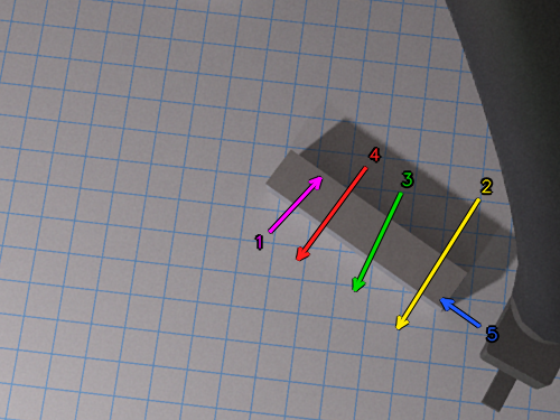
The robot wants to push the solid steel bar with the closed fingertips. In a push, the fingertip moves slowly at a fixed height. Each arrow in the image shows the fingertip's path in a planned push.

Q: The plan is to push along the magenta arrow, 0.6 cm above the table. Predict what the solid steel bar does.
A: It slides, and turns clockwise by about 25° (seen from above).
